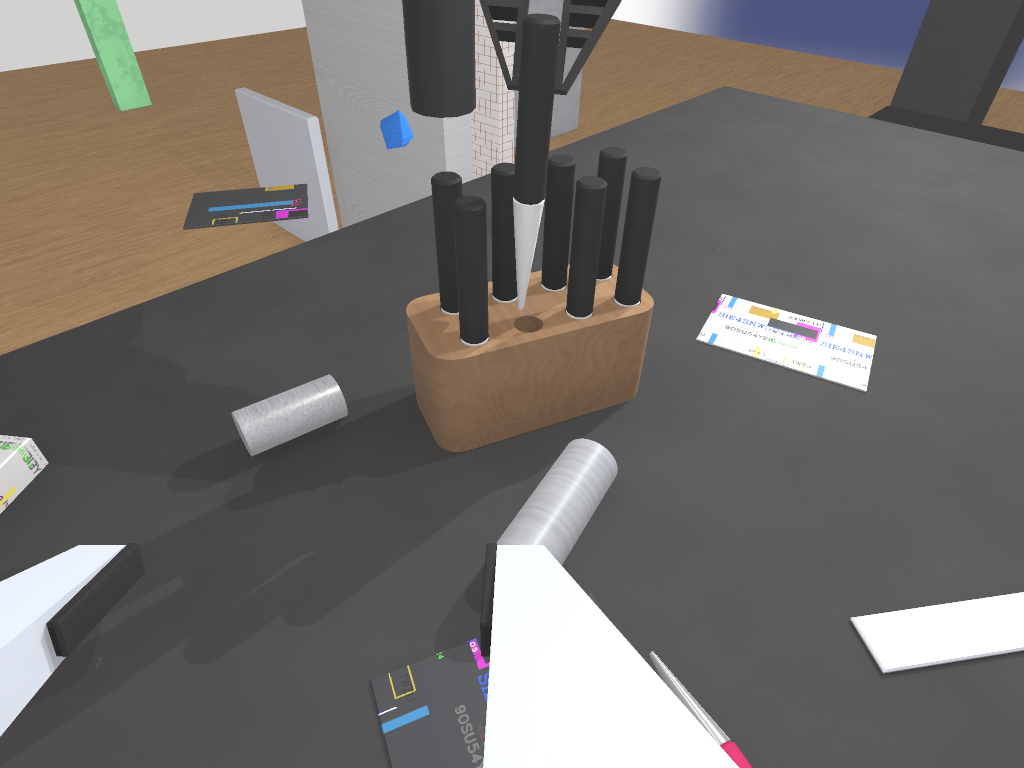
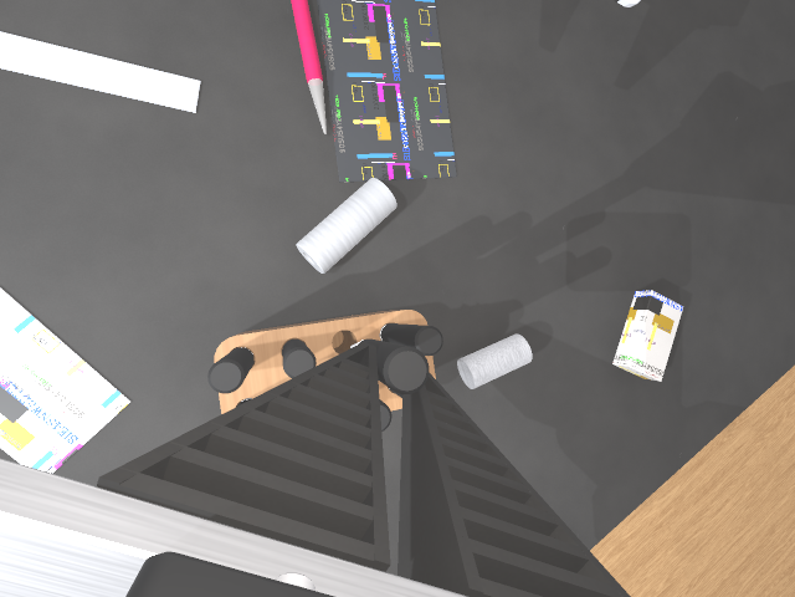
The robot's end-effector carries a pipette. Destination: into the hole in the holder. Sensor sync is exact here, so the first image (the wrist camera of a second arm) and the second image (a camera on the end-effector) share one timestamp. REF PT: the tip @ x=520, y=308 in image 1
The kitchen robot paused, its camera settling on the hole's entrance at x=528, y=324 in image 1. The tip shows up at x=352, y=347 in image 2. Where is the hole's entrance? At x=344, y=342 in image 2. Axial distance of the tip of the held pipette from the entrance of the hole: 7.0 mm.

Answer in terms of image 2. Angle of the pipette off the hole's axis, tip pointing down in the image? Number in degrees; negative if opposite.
1

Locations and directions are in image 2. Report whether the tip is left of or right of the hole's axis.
right

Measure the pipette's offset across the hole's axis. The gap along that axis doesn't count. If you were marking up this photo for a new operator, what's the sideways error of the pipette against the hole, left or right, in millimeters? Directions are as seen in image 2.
Right, 2.9 mm

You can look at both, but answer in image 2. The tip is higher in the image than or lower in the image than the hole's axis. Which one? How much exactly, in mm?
2.0 mm lower

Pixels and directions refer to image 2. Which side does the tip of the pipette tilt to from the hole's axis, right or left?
right

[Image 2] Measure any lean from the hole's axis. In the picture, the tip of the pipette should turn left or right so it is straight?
left
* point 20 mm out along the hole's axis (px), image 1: x=529, y=281
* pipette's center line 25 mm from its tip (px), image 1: x=524, y=253
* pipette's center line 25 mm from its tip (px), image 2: x=360, y=350
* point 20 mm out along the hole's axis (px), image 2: x=351, y=345
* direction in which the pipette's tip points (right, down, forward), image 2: [-0.23, 0.06, 0.97]
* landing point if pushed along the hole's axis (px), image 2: x=350, y=346
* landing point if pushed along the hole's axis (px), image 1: x=520, y=322

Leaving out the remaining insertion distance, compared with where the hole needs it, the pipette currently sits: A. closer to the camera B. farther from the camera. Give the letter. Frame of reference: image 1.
B

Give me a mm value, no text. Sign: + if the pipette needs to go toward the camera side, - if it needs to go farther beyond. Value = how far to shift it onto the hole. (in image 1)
1.1
